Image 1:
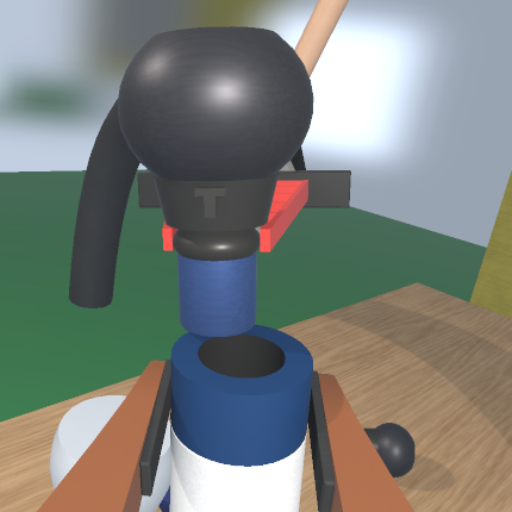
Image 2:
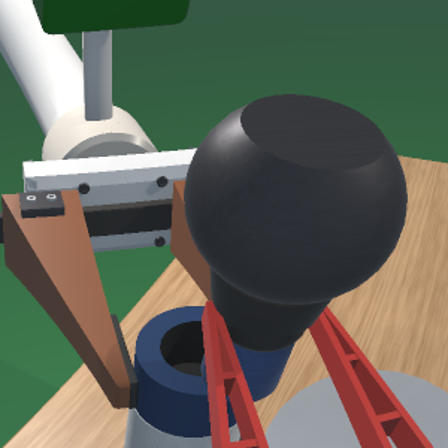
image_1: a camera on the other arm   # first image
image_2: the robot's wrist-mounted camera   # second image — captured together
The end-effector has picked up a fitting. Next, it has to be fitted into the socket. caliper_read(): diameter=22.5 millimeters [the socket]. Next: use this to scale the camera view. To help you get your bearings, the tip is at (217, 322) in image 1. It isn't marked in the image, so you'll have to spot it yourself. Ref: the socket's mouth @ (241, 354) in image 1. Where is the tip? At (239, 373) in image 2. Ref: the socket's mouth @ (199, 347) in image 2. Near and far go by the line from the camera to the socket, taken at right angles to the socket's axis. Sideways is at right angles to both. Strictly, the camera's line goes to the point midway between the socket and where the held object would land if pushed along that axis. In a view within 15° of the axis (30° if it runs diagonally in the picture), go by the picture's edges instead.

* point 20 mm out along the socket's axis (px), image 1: (245, 282)
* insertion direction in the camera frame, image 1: [-0.02, 0.96, 0.30]
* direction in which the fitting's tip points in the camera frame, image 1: [0.03, 0.97, 0.23]
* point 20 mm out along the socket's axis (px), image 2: (208, 295)
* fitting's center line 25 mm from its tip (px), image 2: (262, 309)
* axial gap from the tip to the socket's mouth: 1.8 mm
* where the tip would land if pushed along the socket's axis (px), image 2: (238, 377)
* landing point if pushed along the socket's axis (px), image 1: (217, 327)
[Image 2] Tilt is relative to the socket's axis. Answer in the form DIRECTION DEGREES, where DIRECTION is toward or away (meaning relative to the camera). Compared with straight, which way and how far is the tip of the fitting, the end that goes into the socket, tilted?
away 2
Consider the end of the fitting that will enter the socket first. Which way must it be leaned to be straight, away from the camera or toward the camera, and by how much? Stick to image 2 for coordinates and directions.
Toward the camera, 2°
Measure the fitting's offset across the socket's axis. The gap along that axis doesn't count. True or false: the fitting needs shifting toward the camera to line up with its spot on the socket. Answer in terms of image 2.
False
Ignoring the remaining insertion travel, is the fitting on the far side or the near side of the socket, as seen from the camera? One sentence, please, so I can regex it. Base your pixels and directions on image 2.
It is on the near side.
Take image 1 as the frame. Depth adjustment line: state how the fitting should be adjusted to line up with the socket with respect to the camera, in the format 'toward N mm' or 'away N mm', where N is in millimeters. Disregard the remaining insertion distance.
toward 14.1 mm
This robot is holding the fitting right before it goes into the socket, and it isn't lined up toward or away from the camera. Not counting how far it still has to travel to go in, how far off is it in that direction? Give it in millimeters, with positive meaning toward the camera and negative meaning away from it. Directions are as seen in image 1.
-14.1 mm
